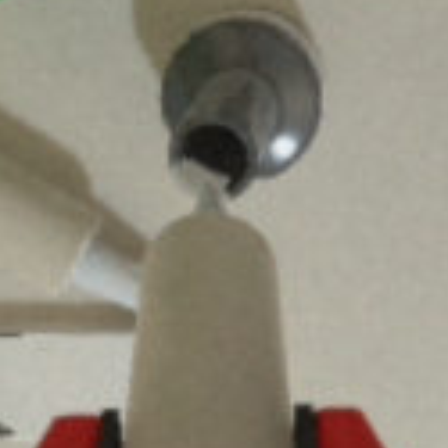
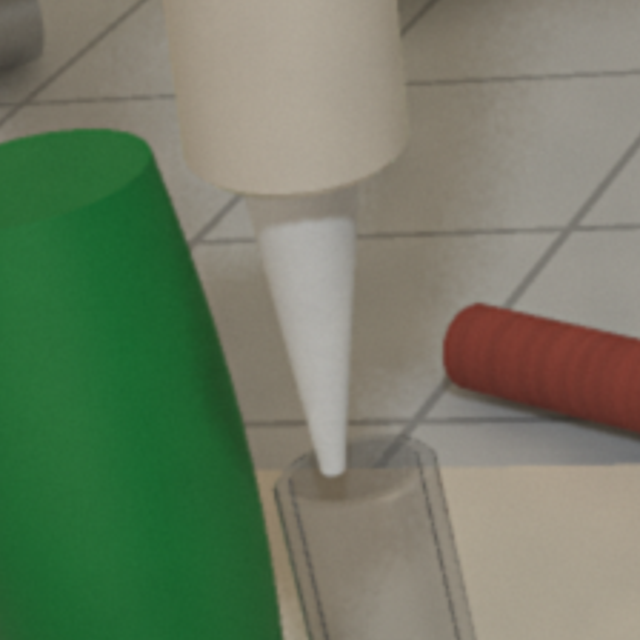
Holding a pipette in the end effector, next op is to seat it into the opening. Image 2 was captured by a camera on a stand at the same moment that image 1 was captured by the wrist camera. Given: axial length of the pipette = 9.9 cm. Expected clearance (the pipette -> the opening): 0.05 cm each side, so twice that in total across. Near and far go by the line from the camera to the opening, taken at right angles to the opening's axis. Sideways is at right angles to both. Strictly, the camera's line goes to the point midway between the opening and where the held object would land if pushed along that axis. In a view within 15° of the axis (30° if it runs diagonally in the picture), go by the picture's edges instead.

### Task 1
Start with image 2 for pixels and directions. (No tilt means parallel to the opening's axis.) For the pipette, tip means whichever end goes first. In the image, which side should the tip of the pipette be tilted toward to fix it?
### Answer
Right

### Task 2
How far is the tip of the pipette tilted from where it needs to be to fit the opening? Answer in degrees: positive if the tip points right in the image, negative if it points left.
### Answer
-6°

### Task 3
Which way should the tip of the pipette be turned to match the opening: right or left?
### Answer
Right

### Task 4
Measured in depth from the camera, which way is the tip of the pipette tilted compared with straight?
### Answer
Away from the camera

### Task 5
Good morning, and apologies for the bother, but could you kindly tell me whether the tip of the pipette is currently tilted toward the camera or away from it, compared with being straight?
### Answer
Away

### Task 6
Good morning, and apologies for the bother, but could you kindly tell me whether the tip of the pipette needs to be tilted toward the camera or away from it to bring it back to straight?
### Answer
Toward

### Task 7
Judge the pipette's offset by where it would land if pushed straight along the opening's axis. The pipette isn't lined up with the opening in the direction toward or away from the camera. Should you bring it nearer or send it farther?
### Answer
Farther

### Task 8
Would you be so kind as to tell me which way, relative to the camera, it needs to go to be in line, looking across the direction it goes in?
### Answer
Away from the camera

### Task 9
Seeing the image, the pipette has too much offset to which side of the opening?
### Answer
The left

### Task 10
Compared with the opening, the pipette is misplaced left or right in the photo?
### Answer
Left
